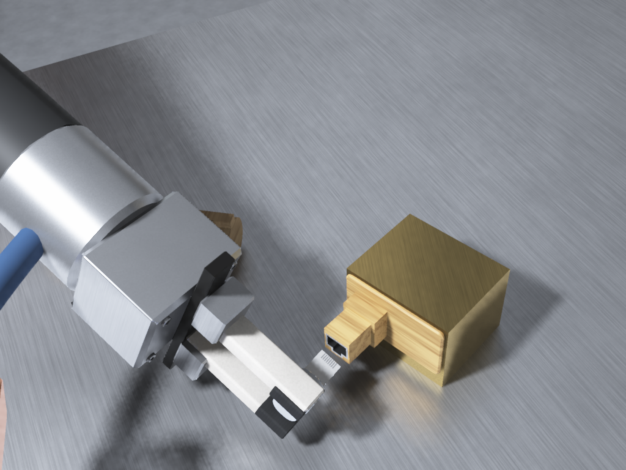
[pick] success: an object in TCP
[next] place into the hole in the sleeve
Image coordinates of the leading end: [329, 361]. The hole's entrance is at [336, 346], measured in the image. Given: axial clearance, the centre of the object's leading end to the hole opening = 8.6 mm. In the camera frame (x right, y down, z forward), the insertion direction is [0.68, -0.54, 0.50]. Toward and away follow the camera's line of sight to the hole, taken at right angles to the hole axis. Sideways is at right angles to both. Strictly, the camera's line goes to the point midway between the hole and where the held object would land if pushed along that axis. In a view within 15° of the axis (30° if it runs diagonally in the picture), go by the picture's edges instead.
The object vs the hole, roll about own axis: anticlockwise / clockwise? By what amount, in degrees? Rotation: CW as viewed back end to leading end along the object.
Clockwise, 23 degrees
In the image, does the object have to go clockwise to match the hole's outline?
No.
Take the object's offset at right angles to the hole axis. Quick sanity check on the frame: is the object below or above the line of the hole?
Below
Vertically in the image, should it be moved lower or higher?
Higher
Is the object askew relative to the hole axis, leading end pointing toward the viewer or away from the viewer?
Away
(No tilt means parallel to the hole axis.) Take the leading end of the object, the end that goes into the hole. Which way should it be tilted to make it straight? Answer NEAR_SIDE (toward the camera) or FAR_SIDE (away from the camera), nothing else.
NEAR_SIDE
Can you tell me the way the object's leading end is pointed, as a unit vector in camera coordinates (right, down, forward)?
[0.57, -0.51, 0.64]
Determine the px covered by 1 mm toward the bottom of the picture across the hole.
2.1
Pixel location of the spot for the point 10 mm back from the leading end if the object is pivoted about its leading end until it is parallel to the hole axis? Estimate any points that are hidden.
[314, 374]
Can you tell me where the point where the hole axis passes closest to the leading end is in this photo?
[324, 357]
